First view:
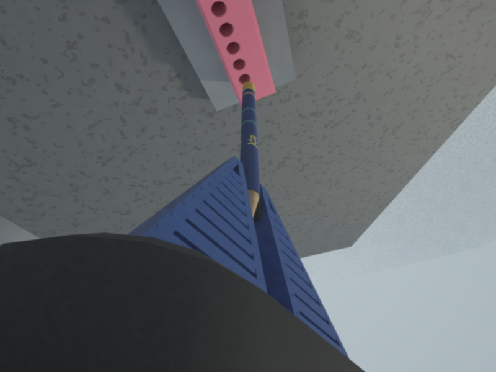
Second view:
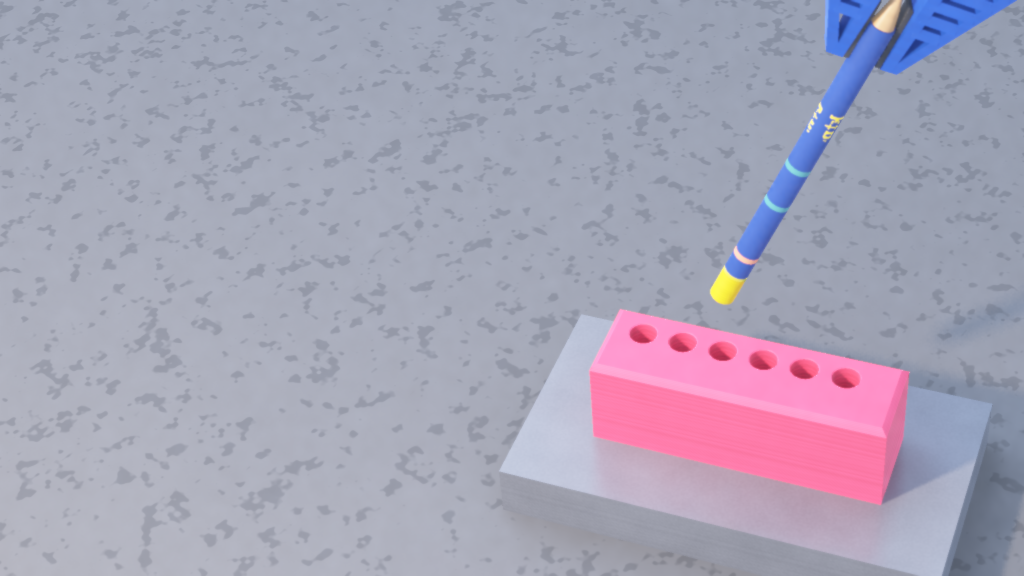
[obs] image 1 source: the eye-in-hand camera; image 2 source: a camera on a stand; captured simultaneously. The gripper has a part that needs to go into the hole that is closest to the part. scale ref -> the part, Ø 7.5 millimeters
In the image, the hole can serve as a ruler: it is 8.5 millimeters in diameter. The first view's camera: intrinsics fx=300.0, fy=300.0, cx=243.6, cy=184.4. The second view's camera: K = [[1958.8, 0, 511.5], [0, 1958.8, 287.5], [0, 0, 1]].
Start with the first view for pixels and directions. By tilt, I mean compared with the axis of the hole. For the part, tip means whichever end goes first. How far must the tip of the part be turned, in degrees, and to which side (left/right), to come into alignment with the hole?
7 degrees, left
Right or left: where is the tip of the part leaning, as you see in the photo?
right
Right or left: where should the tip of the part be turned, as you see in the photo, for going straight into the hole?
left
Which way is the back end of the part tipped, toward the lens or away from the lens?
Toward the lens
